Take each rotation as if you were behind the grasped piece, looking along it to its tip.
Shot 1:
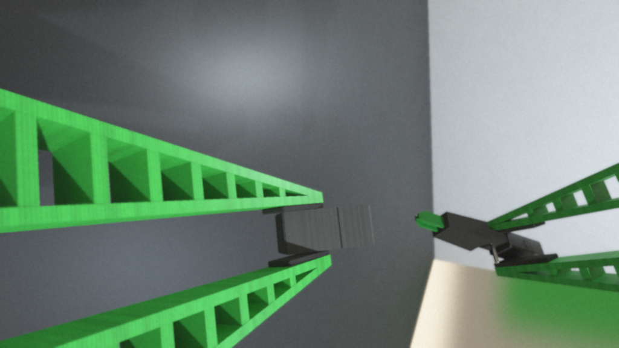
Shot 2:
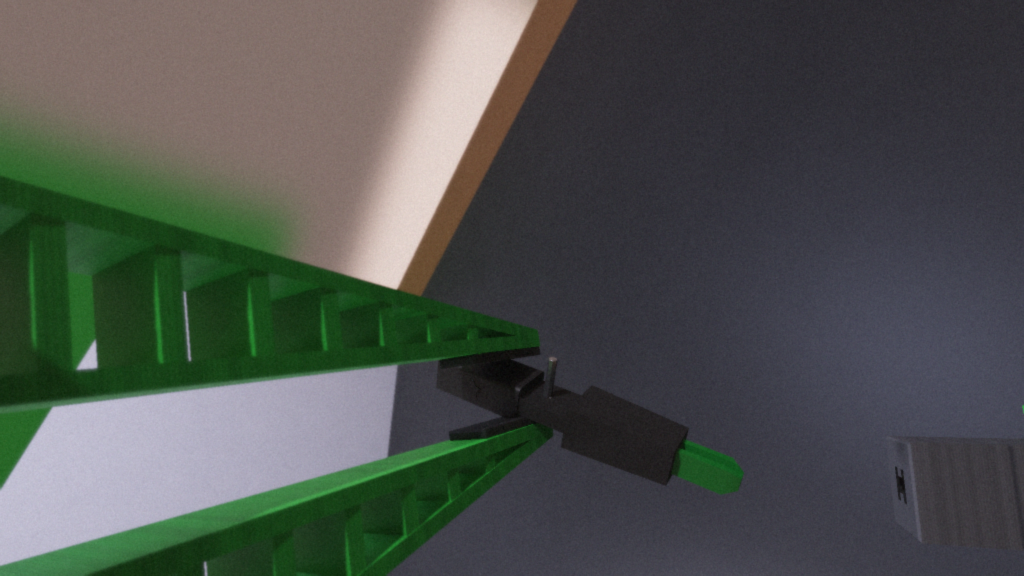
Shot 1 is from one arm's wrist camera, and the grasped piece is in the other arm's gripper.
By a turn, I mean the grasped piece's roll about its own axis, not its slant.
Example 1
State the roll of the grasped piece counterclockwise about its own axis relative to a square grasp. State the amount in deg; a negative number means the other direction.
-17
